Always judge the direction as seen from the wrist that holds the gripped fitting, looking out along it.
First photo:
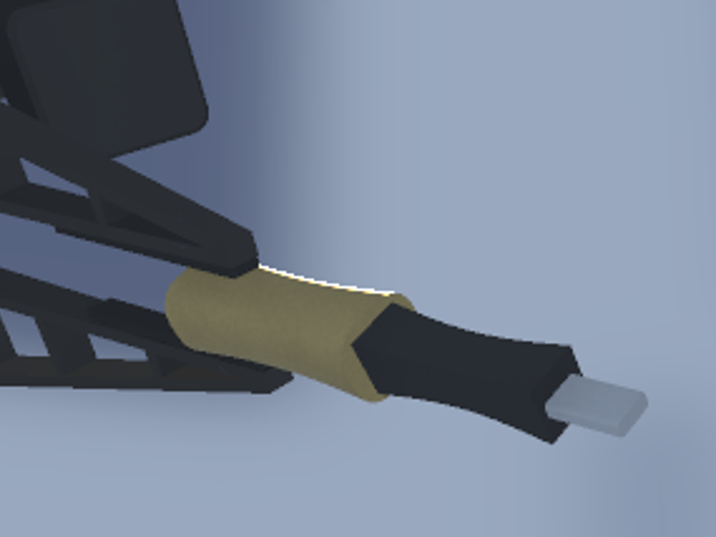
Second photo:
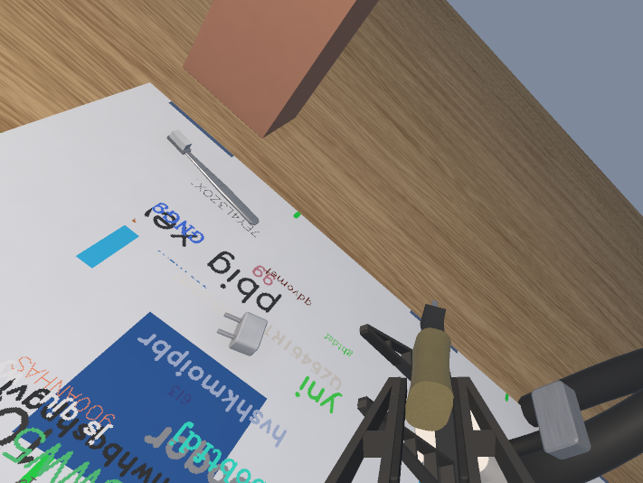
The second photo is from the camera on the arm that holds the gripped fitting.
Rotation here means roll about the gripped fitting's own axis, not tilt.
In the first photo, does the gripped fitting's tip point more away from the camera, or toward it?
Toward
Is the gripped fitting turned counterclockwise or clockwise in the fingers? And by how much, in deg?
Clockwise, 15°
